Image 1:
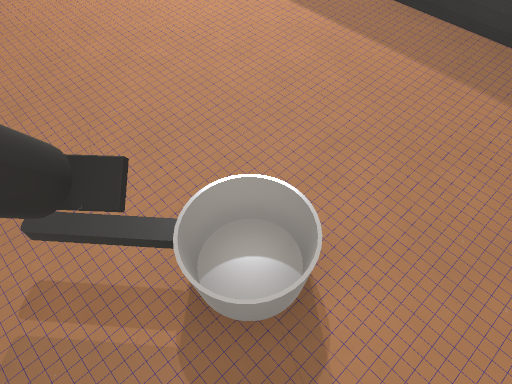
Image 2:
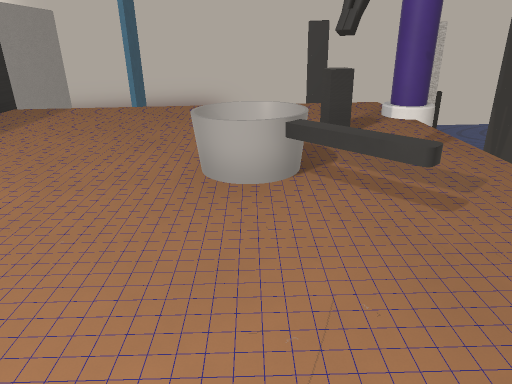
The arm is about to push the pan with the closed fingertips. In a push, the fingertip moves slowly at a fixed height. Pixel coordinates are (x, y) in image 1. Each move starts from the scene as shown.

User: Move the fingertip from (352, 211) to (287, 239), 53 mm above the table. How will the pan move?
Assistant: It slides, and turns clockwise by about 15° (seen from above).

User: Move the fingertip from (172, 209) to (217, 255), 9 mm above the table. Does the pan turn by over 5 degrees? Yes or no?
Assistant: Yes

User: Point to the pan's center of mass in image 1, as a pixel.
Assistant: (238, 251)

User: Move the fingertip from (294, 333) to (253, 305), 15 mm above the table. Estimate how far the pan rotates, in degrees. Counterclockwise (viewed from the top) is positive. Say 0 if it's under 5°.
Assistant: -10

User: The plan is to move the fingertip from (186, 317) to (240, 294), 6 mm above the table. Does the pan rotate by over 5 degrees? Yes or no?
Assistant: Yes
